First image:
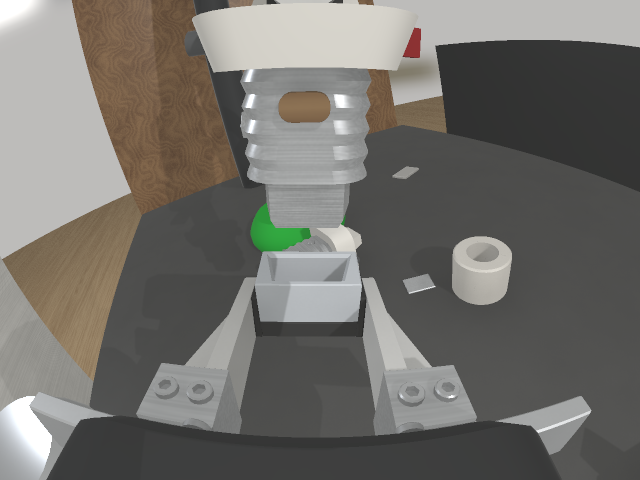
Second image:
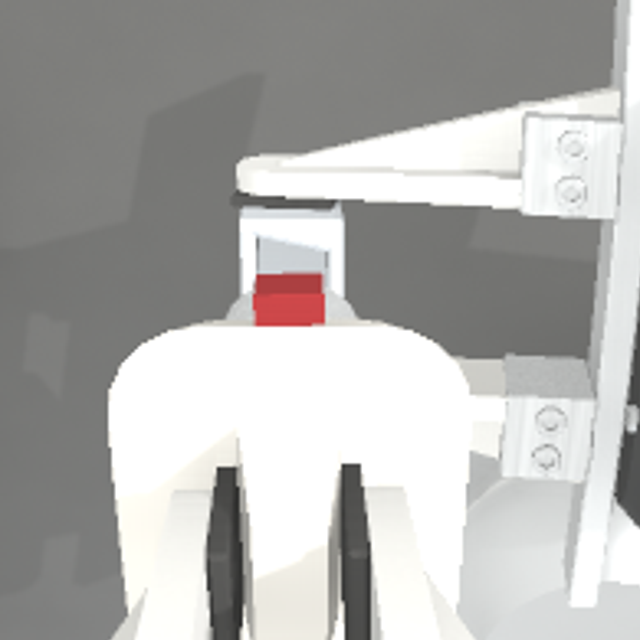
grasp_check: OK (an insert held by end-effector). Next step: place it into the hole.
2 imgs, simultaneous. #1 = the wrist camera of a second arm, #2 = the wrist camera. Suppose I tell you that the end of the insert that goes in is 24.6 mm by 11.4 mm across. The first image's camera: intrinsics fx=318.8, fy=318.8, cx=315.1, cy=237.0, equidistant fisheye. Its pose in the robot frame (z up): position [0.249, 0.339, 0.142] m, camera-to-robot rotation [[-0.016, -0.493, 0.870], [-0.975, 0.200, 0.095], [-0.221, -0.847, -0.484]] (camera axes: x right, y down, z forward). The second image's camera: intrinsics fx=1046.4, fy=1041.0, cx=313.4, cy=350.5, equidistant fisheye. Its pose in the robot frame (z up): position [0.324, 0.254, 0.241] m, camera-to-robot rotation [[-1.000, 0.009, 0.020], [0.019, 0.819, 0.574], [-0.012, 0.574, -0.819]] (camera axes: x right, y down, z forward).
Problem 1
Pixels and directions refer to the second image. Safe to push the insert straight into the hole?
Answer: Yes. It's lined up and straight, so push it straight in.
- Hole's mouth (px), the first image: (308, 266)
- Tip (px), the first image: (307, 219)
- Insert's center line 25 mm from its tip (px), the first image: (306, 132)
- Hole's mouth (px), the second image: (291, 307)
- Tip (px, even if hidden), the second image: (291, 344)
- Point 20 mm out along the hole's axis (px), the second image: (291, 350)
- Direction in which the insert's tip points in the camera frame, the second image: [-0.02, -0.38, 0.93]
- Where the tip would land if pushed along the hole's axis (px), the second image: (292, 308)
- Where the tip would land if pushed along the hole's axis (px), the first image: (308, 266)
